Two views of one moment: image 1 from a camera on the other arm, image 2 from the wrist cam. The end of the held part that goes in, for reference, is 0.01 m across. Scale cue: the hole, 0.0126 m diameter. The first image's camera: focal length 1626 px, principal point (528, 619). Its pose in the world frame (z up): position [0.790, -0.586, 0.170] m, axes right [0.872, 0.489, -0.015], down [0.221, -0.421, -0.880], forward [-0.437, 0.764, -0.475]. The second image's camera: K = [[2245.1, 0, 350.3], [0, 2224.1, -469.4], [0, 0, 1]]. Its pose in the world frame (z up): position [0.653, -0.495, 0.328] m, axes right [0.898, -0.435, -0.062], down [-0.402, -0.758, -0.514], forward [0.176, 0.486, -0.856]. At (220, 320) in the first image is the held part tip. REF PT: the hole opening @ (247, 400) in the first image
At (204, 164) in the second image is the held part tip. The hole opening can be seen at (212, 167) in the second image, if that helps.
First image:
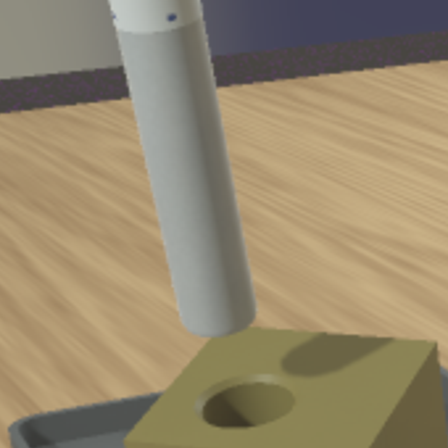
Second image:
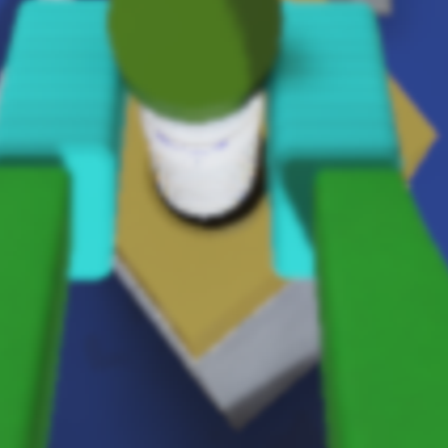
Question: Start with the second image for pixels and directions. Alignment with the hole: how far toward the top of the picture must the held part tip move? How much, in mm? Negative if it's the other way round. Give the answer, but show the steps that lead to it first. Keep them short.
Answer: Leading end at (204, 164), hole at (212, 167)
Gap along the axis ≈ 12.2 mm
Pushed straight in, it lands at (205, 179)
Its miss has a component of 12.1 px toward the bottom of the picture
Scale that way ≈ 9.77 px/mm
Offset = 12.1 / 9.77 = 1.2 mm
=> 1.2
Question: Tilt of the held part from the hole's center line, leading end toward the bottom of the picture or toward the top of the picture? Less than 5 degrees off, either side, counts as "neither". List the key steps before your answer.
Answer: Leading end at (204, 164)
50 mm back along its center line: (199, 85)
If it were straight, that would be at (199, 82)
The difference has a component of 2.8 px toward the bottom of the picture
At about 12.74 px/mm, that's 2.8 / 12.74 = 0.2 mm
Its back end leans asin(0.2 / 50) = 0° that way
=> neither
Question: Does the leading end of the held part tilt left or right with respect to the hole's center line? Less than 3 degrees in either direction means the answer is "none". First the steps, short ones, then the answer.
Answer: Leading end at (204, 164)
50 mm back along its center line: (199, 85)
If it were straight, that would be at (199, 82)
The difference has a component of 0.5 px right
At about 12.66 px/mm, that's 0.5 / 12.66 = 0.0 mm
Its back end leans asin(0.0 / 50) = 0° that way
=> none
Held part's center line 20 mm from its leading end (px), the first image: (190, 174)
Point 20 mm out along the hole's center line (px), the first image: (220, 264)
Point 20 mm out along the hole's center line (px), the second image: (211, 140)
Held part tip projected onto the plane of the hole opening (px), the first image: (236, 401)
